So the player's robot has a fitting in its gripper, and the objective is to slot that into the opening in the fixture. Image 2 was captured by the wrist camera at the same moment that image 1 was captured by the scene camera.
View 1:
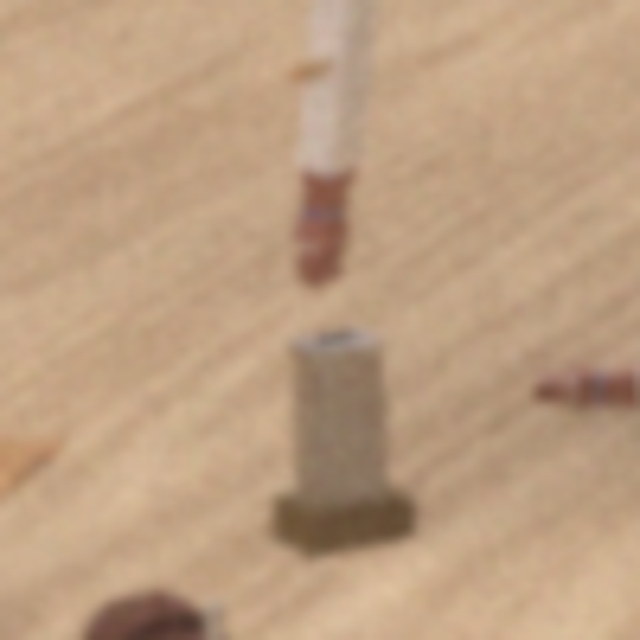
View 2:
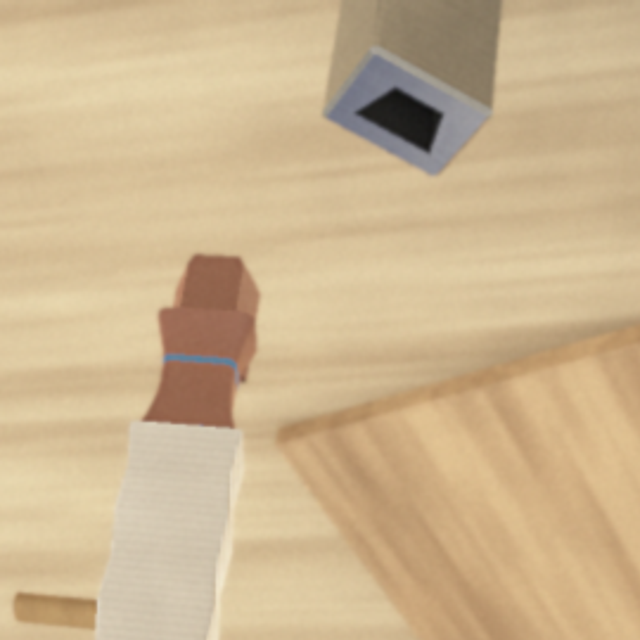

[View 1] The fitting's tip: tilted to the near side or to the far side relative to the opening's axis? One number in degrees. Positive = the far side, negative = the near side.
6
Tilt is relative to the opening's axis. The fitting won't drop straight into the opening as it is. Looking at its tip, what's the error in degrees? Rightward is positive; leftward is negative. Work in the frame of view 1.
-8°
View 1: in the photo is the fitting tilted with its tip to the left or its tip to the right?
left
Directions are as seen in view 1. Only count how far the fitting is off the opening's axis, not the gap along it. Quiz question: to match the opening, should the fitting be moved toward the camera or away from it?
Away from it
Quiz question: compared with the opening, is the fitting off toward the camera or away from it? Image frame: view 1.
Toward it
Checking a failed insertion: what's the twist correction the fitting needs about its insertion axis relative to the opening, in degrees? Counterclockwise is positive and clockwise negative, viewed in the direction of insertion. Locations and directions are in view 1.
-30°
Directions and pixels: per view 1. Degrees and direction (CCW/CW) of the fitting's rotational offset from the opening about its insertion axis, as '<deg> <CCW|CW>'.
30 CCW
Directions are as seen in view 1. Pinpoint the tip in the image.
(315, 281)
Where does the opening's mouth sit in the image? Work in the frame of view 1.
(336, 338)
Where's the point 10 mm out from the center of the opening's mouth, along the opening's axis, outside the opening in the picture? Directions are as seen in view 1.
(333, 265)
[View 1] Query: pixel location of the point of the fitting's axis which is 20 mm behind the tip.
(332, 136)
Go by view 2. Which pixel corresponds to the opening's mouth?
(405, 117)
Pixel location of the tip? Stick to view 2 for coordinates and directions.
(218, 266)
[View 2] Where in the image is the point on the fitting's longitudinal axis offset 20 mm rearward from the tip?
(180, 493)
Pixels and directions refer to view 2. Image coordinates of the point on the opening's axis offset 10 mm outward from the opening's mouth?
(394, 205)
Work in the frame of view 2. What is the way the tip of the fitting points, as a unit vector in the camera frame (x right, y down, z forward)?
[0.17, -0.91, 0.39]
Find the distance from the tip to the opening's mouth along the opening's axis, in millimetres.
11.2
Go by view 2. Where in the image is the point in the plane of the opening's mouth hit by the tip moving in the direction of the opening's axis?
(238, 170)
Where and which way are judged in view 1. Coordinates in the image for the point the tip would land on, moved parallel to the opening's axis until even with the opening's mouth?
(318, 365)
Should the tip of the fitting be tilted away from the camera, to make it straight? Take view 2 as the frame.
Yes
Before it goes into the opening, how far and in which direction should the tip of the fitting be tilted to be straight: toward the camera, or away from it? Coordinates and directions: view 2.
10° away from the camera
